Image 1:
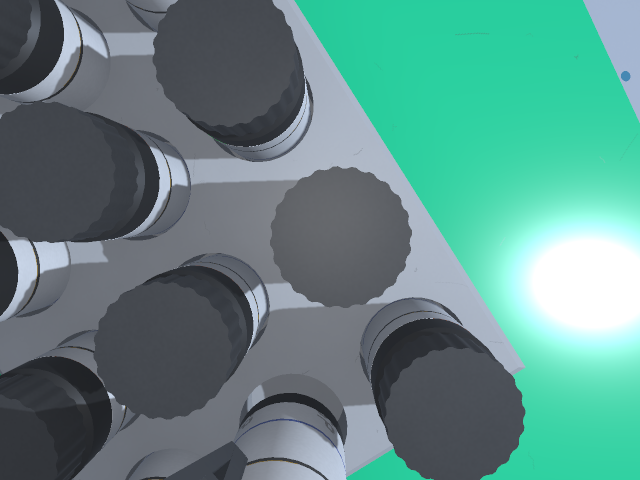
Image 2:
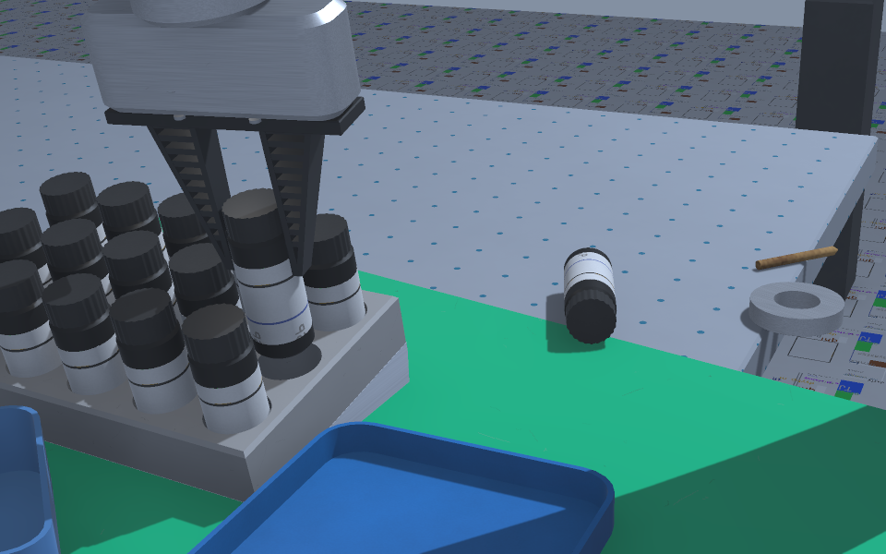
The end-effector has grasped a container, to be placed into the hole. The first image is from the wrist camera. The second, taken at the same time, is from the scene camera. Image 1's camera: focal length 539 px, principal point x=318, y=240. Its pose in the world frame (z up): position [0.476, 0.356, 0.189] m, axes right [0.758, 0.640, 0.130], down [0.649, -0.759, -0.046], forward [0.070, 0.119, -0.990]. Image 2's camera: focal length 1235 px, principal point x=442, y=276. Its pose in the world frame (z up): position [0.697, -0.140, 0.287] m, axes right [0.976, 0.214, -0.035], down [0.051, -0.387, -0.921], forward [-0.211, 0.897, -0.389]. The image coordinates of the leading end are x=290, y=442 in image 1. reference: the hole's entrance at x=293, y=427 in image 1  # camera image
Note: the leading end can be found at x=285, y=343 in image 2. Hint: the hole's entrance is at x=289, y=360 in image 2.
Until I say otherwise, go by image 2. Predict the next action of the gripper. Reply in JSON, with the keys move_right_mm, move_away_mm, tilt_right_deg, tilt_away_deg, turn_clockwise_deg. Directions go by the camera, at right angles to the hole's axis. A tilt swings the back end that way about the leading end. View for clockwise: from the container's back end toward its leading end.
{"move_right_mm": 0.0, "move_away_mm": 0.2, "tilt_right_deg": 0, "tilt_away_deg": 0, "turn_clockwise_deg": 0}
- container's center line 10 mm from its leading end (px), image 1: x=287, y=460
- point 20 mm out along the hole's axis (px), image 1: x=287, y=460
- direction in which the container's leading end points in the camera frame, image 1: [0.02, -0.05, 1.00]
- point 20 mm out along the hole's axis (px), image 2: x=280, y=323
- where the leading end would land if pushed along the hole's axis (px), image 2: x=289, y=360
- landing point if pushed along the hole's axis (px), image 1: x=292, y=428
